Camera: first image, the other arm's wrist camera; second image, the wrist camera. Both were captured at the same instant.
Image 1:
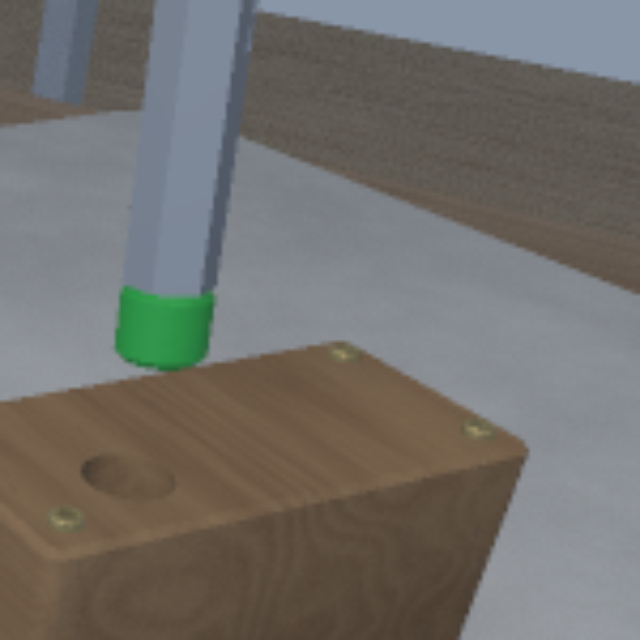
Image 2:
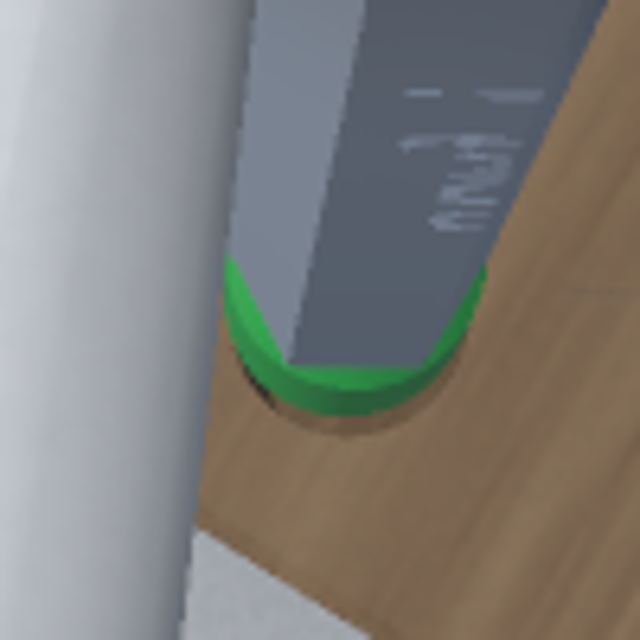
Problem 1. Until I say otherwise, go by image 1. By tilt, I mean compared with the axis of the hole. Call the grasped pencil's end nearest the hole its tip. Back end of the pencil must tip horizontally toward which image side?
Right
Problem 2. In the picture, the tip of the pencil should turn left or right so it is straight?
left
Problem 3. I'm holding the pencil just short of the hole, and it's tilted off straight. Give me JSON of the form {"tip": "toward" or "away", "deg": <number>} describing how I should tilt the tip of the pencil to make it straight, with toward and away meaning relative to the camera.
{"tip": "away", "deg": 6}
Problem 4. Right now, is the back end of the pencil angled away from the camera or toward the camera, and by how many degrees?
Away from the camera, 6 degrees
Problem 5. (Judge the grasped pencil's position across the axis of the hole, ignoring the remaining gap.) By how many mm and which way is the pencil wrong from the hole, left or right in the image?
0.7 mm right
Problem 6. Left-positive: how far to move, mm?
0.7 mm
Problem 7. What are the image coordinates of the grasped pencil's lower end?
(159, 358)
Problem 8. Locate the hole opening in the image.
(128, 476)
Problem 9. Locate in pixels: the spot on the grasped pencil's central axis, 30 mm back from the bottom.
(194, 95)
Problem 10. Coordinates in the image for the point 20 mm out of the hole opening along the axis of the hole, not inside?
(159, 327)
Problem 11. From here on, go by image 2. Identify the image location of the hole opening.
(351, 313)
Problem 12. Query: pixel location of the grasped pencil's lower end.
(346, 295)
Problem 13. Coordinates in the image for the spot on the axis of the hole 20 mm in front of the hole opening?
(337, 271)
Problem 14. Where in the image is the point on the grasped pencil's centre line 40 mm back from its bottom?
(417, 45)
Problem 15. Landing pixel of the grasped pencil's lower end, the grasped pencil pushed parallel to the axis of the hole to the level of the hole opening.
(356, 325)
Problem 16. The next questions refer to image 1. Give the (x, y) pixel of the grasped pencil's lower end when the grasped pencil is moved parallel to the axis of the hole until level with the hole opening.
(134, 477)
